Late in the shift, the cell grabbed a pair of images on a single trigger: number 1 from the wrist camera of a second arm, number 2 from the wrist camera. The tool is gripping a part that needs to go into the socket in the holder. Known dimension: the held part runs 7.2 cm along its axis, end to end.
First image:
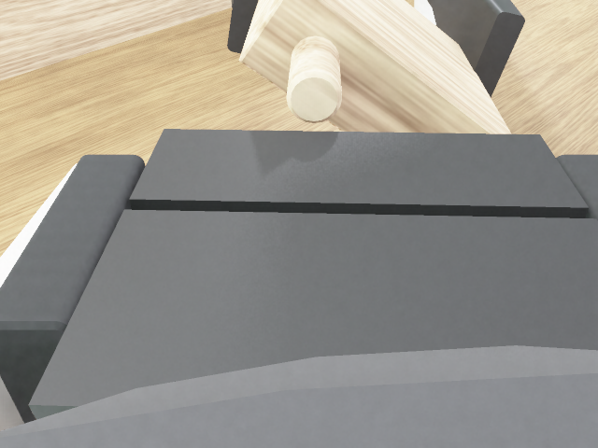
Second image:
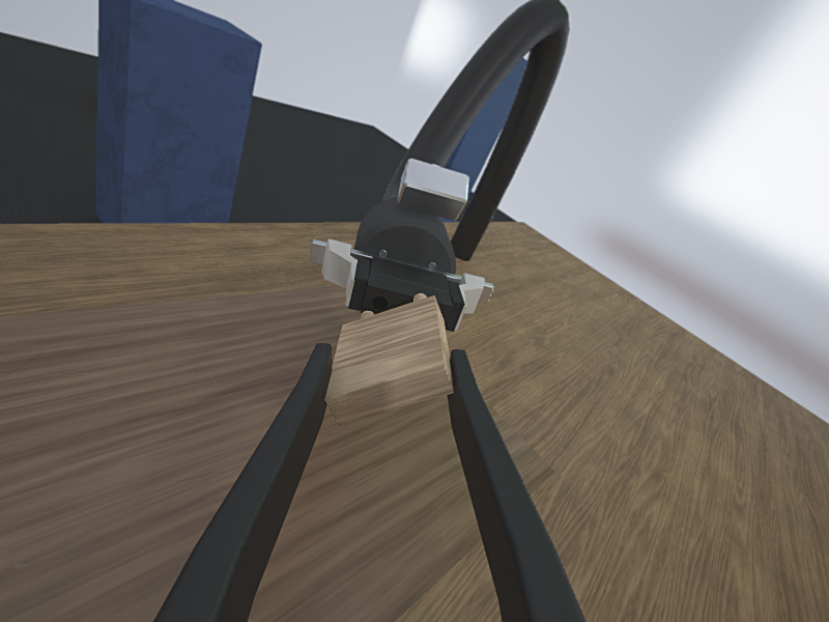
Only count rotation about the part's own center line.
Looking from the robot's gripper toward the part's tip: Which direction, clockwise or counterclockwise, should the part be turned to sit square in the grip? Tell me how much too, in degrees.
23.7° clockwise
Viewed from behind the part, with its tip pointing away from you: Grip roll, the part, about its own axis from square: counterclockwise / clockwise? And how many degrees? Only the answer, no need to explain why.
23.7° counterclockwise
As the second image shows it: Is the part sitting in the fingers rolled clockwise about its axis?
no
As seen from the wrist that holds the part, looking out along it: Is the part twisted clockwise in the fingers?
no
